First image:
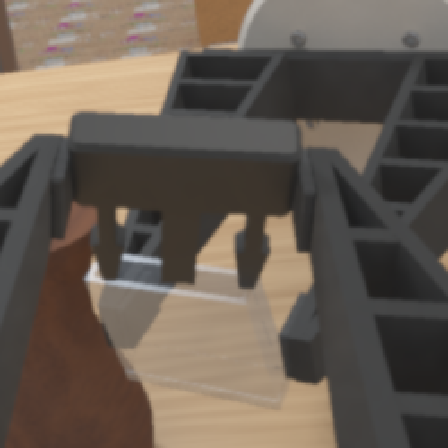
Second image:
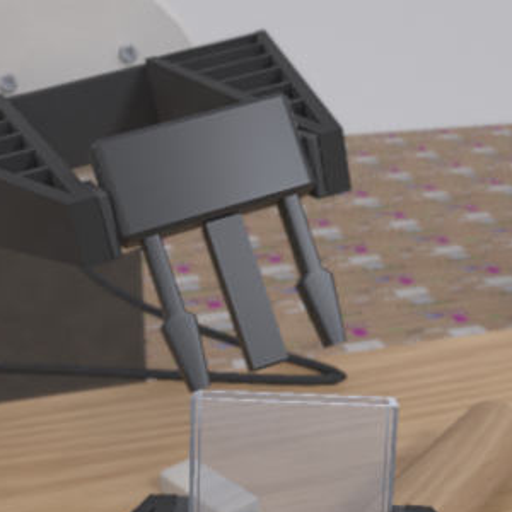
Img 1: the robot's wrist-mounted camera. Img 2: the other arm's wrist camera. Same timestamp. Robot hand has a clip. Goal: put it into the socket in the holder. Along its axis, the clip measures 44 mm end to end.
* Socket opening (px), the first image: (169, 276)
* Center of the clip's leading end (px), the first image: (178, 273)
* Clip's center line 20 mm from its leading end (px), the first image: (180, 216)
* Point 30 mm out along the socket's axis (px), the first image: (124, 159)
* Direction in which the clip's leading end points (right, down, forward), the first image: [0.02, 0.65, 0.76]
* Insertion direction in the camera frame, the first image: [0.29, 0.81, 0.52]
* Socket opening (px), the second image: (294, 398)
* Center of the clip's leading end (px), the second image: (268, 367)
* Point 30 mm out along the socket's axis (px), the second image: (301, 218)
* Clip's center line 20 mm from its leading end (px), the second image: (232, 256)
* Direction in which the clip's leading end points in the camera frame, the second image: [0.32, 0.95, 0.03]
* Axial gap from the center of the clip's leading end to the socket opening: 4.7 mm
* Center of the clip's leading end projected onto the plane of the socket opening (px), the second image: (268, 394)
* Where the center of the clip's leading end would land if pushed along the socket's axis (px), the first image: (184, 290)
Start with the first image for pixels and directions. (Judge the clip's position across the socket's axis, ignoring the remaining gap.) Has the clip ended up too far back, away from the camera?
No
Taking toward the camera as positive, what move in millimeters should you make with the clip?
-5.0 mm
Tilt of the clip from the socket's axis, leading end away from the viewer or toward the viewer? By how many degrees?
Away, 20°
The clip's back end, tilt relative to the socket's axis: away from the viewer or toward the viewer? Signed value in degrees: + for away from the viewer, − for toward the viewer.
-20
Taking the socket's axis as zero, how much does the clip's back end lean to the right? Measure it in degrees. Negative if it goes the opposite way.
11
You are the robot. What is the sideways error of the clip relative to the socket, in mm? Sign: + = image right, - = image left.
+1.9 mm
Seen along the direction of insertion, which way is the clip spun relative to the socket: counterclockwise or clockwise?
It's spun counterclockwise.
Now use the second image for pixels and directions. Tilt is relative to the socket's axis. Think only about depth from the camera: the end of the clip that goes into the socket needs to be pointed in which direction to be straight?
Away from the camera
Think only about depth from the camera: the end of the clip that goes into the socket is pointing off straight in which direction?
Toward the camera
